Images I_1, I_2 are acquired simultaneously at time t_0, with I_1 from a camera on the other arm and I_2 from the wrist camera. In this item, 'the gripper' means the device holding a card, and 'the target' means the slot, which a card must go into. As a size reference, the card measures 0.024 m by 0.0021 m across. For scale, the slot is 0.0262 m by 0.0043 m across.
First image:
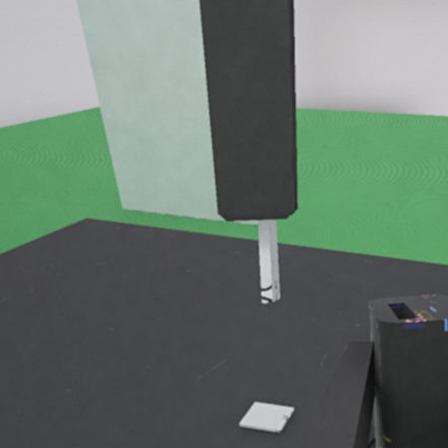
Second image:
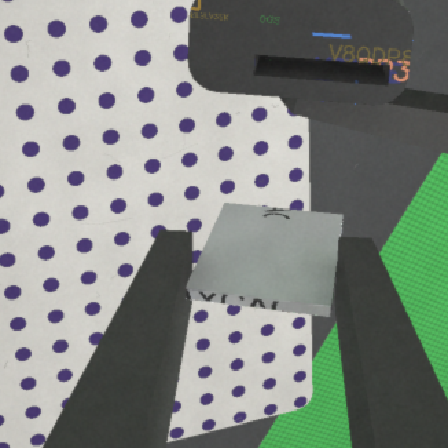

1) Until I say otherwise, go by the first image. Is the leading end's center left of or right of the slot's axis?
left
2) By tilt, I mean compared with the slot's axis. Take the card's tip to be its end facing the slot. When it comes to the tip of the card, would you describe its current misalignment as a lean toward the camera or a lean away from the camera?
Toward
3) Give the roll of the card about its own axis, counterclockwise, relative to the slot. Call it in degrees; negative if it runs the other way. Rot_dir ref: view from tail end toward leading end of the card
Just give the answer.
2
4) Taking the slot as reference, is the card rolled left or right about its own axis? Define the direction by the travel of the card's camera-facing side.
right
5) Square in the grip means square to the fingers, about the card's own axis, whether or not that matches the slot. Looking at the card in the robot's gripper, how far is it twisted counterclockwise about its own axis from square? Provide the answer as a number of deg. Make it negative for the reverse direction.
0
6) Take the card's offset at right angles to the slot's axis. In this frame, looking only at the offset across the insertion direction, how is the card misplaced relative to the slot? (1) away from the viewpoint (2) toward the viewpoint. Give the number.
1
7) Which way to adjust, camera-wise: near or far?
Near.
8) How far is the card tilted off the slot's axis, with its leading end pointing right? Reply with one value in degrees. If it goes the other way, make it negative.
1
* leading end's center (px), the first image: (271, 300)
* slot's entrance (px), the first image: (401, 310)
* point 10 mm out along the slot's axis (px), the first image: (399, 267)
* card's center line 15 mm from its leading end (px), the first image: (268, 236)
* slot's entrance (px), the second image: (321, 70)
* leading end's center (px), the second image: (282, 212)
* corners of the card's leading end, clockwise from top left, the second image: (224, 202), (343, 214), (342, 223), (224, 211)
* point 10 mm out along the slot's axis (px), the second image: (321, 85)
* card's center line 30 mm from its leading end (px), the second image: (258, 296)
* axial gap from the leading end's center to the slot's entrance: 4 mm
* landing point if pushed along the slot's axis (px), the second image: (283, 204)
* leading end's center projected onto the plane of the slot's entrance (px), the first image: (272, 316)
